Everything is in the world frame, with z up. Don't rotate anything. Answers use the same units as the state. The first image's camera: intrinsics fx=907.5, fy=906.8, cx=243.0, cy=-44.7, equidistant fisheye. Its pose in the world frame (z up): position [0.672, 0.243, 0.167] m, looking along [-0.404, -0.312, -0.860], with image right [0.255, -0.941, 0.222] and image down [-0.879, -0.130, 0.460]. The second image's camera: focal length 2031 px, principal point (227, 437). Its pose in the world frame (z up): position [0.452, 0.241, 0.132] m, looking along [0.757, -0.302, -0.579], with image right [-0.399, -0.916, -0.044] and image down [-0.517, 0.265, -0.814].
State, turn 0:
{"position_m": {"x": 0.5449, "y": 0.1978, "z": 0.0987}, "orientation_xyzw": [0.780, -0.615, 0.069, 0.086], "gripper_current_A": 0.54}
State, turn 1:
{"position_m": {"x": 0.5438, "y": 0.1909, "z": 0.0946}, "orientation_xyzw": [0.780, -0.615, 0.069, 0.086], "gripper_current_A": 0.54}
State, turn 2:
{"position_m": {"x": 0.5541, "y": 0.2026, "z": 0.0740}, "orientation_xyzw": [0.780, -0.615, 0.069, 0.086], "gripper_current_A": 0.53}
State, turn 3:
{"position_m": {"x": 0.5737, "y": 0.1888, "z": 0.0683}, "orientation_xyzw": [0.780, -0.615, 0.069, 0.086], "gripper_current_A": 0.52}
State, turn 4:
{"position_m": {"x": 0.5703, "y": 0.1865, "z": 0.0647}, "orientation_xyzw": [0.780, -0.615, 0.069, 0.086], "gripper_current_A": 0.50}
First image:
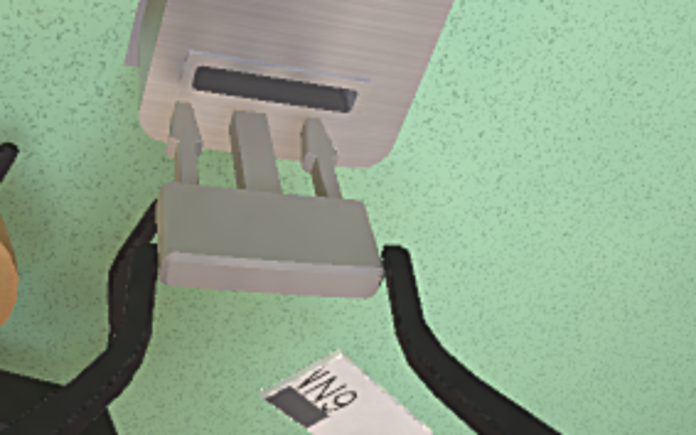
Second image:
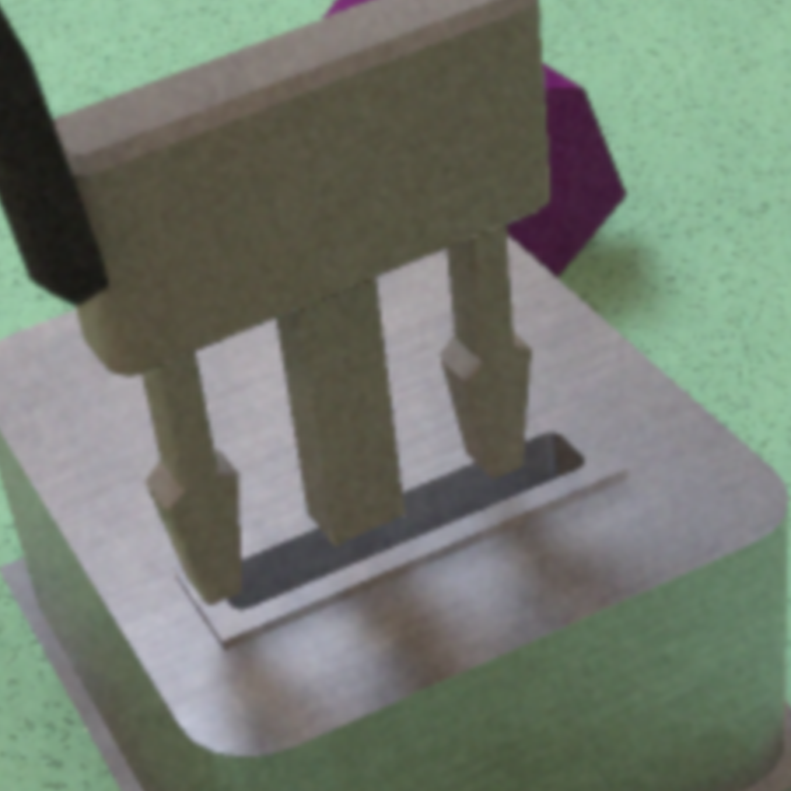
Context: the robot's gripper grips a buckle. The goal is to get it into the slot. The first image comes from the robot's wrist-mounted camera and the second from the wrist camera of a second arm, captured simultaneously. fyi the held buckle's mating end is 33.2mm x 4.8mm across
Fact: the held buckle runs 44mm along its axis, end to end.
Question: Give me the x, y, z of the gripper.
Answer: {"x": 0.5703, "y": 0.1865, "z": 0.0647}
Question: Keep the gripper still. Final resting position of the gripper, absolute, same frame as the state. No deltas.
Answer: {"x": 0.5703, "y": 0.1865, "z": 0.0647}
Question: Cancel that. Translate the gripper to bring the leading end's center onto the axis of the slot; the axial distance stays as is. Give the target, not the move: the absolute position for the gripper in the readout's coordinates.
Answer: {"x": 0.5745, "y": 0.1808, "z": 0.0654}
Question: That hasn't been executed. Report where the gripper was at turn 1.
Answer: {"x": 0.5438, "y": 0.1909, "z": 0.0946}
